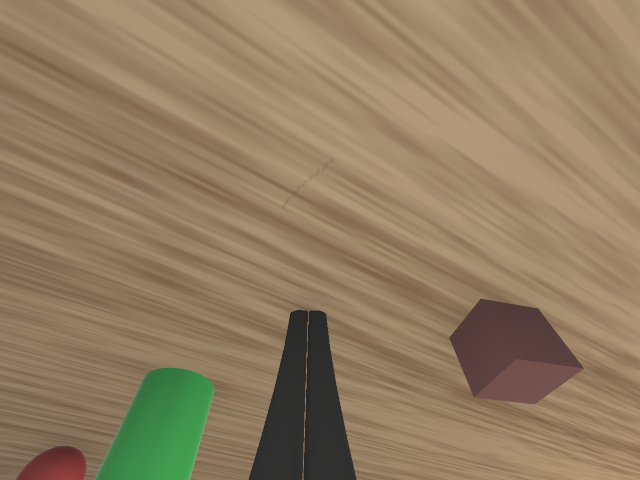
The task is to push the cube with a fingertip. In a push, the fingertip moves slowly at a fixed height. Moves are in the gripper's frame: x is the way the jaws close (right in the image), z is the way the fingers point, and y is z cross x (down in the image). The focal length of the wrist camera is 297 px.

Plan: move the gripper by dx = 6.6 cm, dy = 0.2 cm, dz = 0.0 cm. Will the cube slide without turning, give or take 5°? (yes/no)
no

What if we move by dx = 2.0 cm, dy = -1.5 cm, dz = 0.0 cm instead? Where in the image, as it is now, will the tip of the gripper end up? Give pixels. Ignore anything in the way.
(373, 287)

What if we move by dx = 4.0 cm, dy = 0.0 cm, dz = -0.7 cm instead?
(432, 338)

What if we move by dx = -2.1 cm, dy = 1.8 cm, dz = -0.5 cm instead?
(246, 359)

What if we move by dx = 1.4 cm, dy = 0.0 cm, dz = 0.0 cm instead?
(349, 319)

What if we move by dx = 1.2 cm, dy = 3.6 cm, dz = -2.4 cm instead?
(339, 444)
